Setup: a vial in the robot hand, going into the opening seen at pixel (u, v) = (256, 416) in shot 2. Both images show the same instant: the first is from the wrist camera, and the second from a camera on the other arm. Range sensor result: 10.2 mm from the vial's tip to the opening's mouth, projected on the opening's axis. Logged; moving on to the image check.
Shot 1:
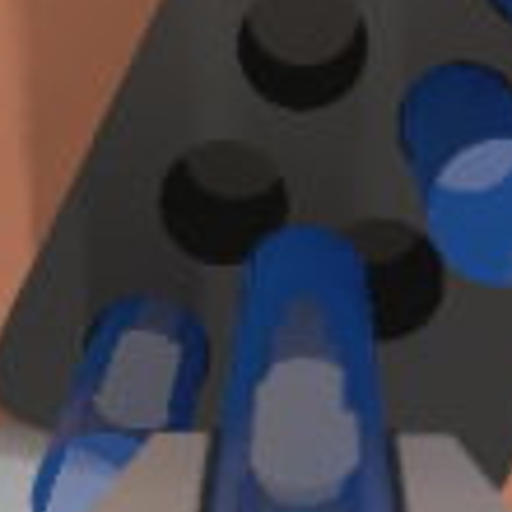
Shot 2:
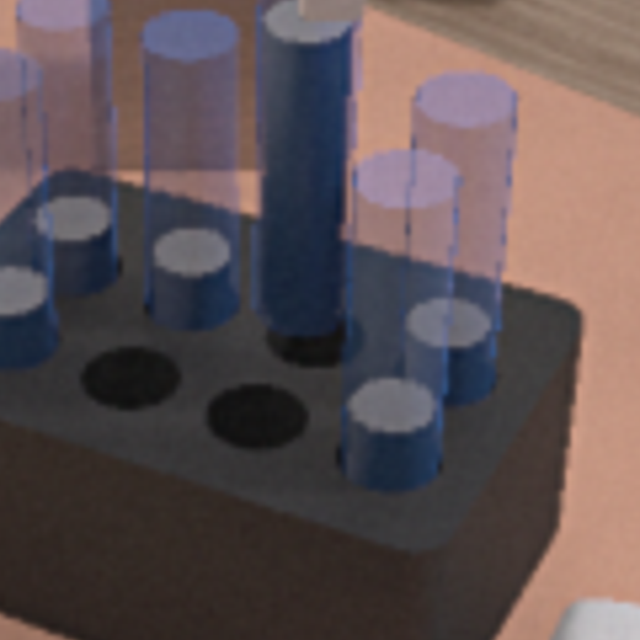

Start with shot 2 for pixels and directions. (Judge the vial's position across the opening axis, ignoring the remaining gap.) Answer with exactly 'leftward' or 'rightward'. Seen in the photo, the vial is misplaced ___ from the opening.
rightward
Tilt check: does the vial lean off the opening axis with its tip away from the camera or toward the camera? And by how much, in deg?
0.0°
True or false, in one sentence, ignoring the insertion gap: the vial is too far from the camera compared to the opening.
True, it is too far from the camera.
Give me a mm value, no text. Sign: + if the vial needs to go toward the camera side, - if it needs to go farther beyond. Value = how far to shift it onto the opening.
8.2
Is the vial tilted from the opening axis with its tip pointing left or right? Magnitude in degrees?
0.0°
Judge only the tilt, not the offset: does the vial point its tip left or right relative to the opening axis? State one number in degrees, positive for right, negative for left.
0.0
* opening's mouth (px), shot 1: (223,203)
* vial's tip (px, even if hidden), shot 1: (304,283)
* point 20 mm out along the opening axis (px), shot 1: (213,250)
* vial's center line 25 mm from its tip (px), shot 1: (303,359)
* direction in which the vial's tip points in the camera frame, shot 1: [0.00, -0.19, 0.98]
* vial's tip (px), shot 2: (301,310)
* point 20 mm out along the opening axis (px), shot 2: (258,287)
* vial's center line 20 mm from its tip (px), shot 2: (304,176)
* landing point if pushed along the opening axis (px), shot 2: (299,375)
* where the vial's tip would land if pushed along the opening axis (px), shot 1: (304,257)
